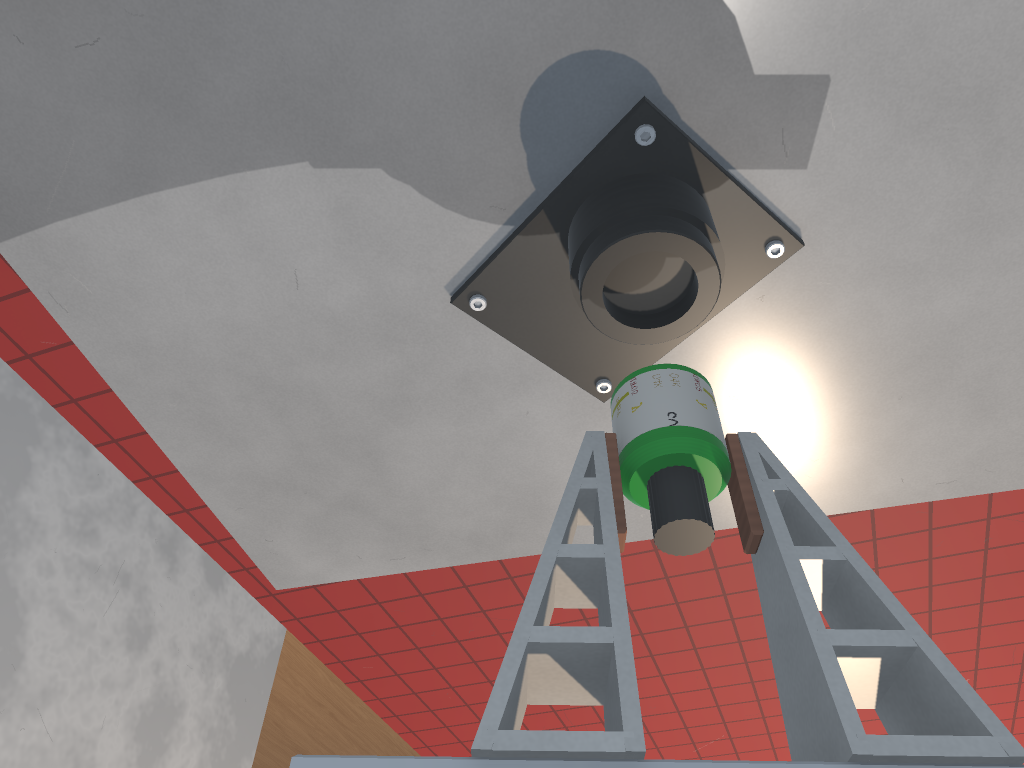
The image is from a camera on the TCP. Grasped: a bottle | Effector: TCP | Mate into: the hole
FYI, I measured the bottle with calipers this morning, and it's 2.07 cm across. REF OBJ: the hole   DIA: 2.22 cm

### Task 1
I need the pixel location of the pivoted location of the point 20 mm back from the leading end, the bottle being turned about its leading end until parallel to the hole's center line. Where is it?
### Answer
x=673, y=469

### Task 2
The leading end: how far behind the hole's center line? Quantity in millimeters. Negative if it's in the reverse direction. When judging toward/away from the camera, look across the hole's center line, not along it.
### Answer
2.7

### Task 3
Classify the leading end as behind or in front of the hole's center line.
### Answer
behind

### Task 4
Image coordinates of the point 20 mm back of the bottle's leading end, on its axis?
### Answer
x=672, y=468

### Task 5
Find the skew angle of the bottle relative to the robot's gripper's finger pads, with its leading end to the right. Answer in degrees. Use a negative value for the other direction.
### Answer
1

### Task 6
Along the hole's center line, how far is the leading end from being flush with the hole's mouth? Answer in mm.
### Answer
32.1 mm

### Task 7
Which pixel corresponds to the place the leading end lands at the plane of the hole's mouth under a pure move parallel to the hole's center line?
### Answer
x=643, y=302

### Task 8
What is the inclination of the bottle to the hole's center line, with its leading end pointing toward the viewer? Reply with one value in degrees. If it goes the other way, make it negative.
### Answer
-1

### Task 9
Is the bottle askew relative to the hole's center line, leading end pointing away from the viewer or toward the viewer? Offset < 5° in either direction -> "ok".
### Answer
ok

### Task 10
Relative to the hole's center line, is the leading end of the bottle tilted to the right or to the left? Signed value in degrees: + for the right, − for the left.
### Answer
0

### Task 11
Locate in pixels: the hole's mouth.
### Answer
x=650, y=291

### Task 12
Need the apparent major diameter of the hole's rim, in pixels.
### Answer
97

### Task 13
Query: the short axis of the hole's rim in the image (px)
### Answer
76

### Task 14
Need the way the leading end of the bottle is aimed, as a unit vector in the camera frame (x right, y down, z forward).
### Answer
[0.03, -0.67, 0.74]

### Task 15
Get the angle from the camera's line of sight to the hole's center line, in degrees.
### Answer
37

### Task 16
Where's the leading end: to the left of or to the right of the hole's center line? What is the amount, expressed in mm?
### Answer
1.9 mm left

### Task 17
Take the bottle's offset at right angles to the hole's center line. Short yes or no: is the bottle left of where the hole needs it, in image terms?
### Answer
Yes
